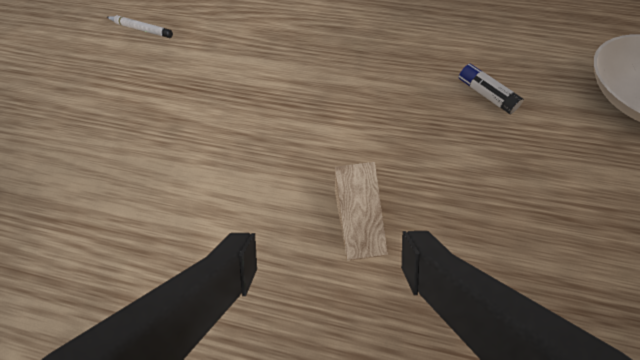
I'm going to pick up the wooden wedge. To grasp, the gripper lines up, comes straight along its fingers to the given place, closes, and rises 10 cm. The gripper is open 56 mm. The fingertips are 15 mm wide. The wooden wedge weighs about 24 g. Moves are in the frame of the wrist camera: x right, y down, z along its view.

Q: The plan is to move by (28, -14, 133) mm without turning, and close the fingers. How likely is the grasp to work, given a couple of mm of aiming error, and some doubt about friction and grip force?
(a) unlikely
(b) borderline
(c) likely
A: a

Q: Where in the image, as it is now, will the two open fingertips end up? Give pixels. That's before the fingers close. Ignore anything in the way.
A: (324, 198) and (398, 197)

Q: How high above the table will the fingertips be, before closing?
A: 30 mm

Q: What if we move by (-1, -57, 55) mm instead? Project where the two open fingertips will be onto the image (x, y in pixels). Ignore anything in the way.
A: (272, 125) and (375, 123)

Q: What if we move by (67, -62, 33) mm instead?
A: (409, 108) and (527, 105)

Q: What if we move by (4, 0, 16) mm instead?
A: (272, 243) and (402, 242)

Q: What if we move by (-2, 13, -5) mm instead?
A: (249, 289) and (400, 288)

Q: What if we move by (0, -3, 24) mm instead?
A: (265, 234) and (389, 233)

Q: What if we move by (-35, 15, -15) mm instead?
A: (148, 302) and (309, 301)

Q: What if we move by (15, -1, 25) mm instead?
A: (298, 238) and (422, 237)
